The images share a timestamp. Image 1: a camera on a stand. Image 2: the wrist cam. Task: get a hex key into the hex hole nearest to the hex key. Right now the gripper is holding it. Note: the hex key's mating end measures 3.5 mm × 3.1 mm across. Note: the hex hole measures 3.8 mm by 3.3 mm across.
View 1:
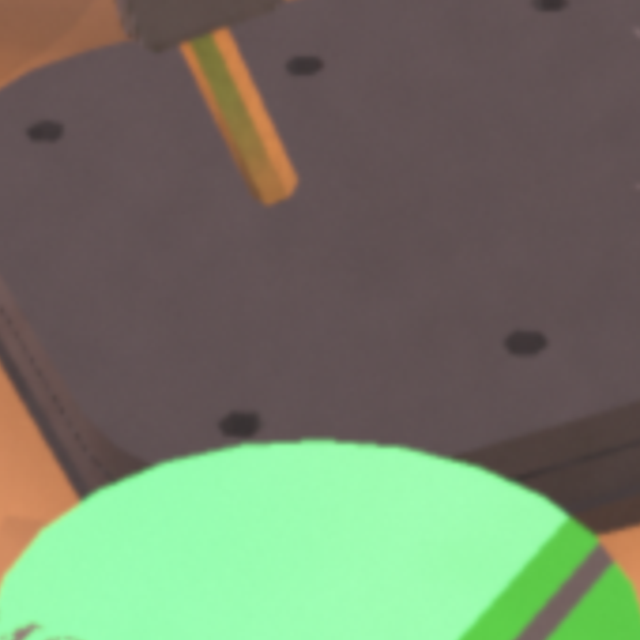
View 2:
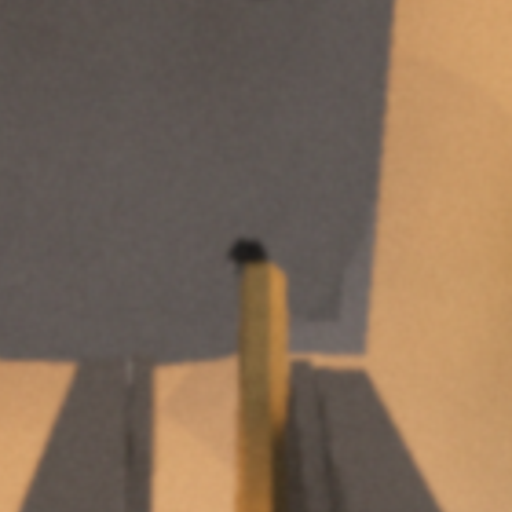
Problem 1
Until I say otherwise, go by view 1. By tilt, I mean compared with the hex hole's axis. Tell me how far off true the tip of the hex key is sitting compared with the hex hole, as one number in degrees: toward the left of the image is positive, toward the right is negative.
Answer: -17°
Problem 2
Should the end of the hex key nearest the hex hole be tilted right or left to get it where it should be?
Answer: left
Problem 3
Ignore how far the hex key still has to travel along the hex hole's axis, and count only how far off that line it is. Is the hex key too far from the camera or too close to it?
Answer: Too far from the camera, by 1 mm.
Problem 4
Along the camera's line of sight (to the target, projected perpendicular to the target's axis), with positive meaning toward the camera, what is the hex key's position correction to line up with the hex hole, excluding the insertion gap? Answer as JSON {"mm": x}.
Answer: {"mm": 1}
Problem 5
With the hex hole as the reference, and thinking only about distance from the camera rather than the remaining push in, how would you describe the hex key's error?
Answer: Further from the camera than the target
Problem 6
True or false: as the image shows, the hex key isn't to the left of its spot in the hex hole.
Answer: True
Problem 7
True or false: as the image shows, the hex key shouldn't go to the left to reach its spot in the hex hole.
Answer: False
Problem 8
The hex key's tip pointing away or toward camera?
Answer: away
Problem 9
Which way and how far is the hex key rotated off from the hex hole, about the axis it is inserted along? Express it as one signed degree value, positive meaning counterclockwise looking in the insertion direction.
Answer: +14°
